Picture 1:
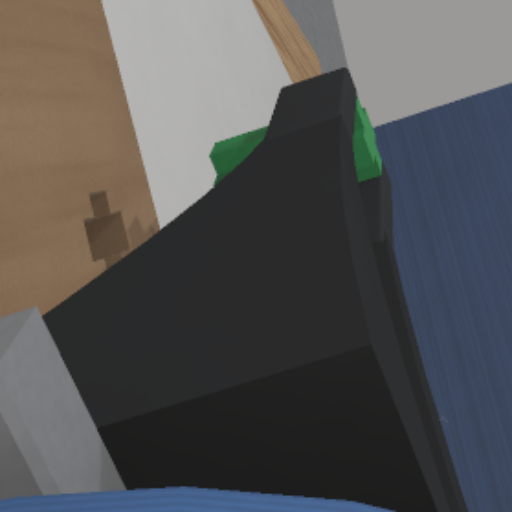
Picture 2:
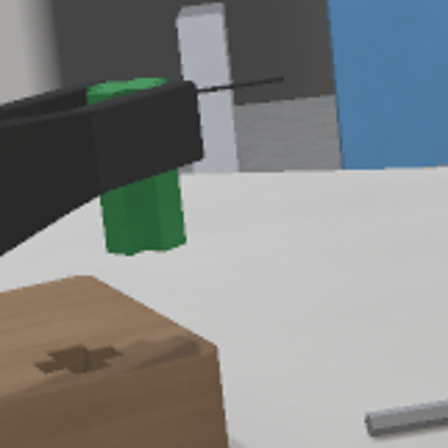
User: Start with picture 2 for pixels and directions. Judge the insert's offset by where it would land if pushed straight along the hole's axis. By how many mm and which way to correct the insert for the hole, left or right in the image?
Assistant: 15.5 mm left
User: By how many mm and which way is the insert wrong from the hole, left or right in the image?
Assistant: 15.5 mm right
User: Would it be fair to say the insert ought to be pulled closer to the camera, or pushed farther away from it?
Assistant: pulled
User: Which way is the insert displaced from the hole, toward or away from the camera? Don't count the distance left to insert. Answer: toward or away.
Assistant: away
